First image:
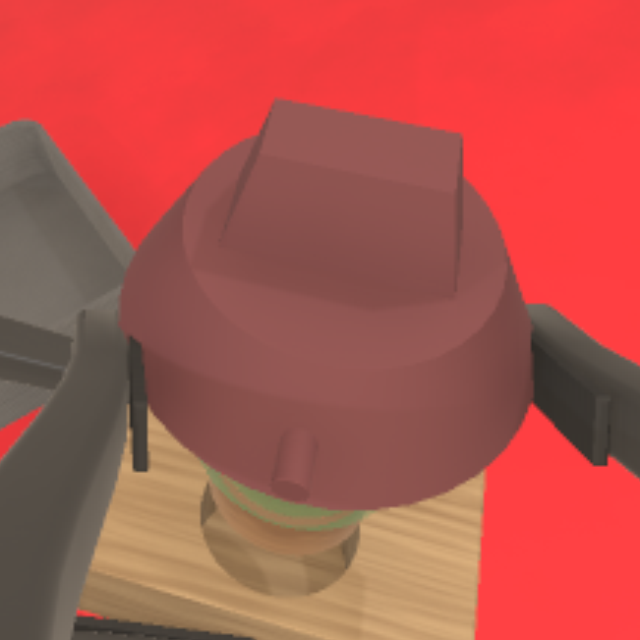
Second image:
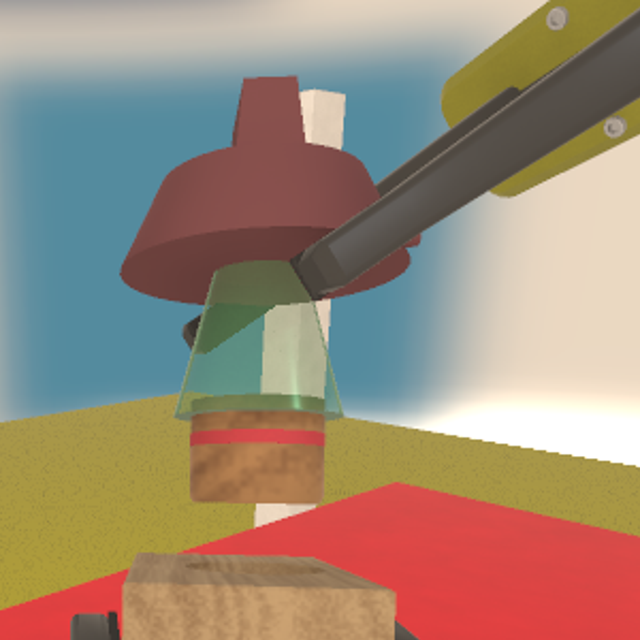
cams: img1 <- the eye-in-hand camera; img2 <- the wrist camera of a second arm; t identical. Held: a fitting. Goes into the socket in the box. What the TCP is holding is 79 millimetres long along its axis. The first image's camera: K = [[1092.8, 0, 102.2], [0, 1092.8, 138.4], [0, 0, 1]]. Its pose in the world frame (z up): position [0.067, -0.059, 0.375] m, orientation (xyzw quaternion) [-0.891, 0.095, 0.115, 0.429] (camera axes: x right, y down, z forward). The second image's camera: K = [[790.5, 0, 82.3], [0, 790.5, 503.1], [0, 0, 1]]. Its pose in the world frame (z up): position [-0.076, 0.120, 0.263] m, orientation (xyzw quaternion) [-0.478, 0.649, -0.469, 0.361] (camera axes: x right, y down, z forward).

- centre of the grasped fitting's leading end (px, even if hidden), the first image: (287, 481)
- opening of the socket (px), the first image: (279, 518)
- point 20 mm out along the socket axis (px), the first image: (292, 460)
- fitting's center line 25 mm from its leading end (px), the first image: (305, 399)
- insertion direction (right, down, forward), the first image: [0.01, 0.71, 0.70]
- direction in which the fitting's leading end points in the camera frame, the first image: [0.01, 0.71, 0.70]
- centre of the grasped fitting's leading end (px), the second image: (255, 502)
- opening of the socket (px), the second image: (253, 567)
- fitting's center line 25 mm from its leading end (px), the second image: (257, 377)
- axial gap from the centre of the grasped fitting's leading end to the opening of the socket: 12.9 mm
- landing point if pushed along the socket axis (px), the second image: (253, 567)
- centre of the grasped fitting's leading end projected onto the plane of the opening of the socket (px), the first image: (279, 518)
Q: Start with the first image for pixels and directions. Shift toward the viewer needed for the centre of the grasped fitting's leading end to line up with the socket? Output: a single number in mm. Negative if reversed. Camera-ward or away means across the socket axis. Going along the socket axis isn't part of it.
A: 0.0
